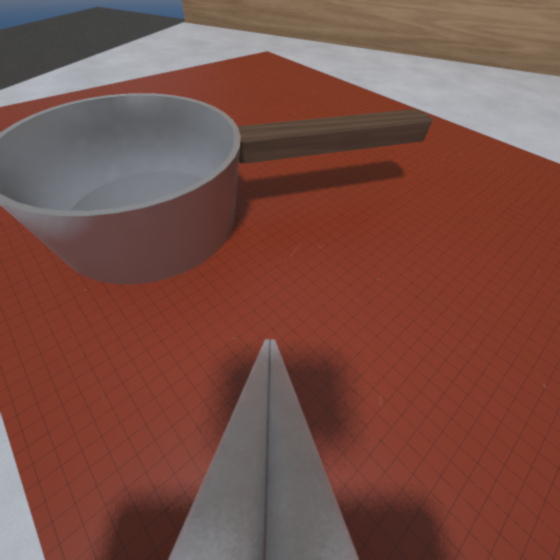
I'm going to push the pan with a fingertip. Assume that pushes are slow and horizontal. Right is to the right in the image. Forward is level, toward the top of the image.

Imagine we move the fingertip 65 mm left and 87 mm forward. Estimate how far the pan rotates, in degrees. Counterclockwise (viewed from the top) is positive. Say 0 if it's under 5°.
0

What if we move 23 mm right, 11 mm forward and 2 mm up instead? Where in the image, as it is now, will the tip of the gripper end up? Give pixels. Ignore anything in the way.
[315, 324]

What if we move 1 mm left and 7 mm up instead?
[268, 338]
